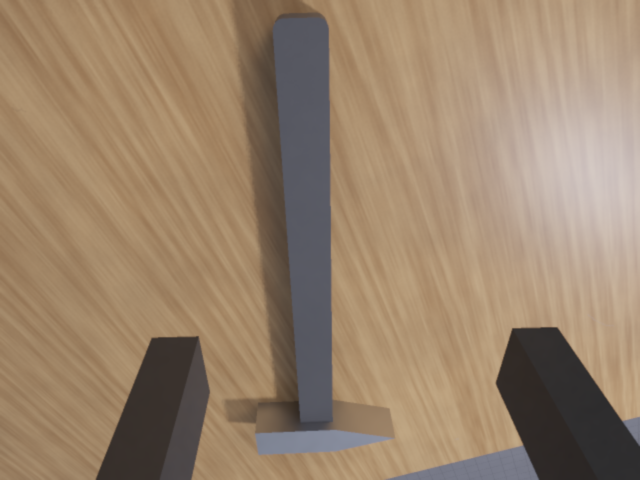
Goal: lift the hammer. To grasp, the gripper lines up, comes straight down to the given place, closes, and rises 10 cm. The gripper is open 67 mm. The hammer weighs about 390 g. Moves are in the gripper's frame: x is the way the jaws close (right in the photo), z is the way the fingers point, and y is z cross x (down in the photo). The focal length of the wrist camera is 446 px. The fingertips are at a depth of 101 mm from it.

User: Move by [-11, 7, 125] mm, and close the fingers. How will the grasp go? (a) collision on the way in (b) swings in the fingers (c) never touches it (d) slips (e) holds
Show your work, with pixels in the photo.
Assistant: Open fingertips: [234, 169] and [376, 167]
Their height above the table: 10 mm
Way in: clear.
The fingers overlap it by 8 mm from their tips.
Width at the pads: 21 mm
Once gripped, the pads press on it head-on.
Weight: about 390 g
Center of mass: [312, 407], 172 mm horizontally from the middle of where it's gripped
That's more twist than the pads can resist.
Answer: b
